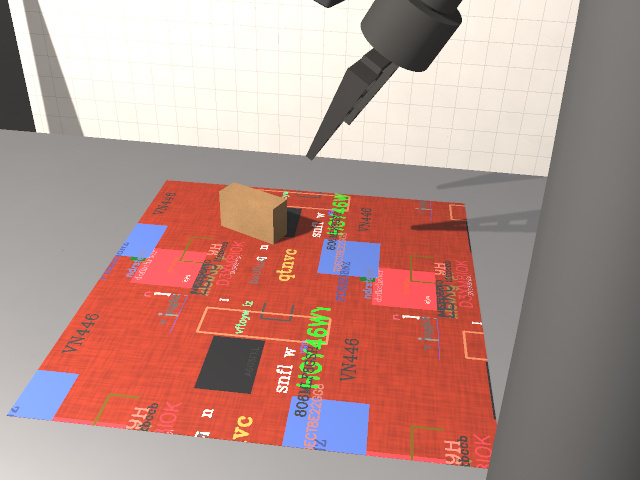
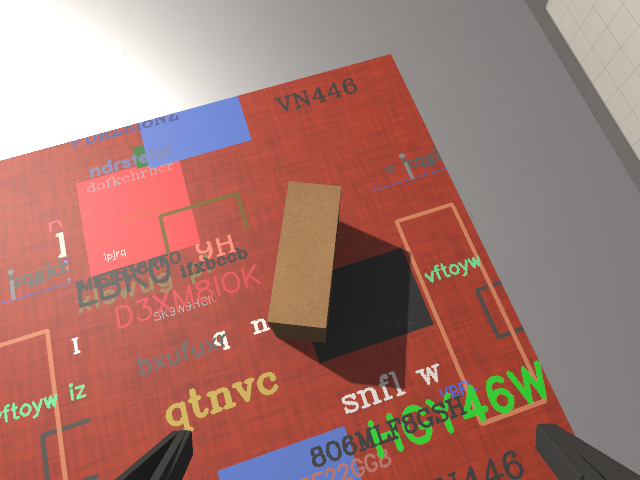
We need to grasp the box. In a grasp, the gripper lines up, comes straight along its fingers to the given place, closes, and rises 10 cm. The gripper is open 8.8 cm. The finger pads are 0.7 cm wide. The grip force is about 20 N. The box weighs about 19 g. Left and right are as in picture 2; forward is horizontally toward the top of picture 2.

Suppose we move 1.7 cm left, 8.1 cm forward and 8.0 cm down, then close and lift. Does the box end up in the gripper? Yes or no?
Yes
